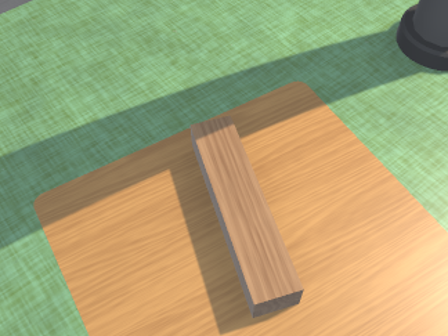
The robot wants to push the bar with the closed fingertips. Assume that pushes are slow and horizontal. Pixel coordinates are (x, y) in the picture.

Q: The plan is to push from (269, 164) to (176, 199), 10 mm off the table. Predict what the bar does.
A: It slides, and turns counterclockwise by about 45° (seen from above).
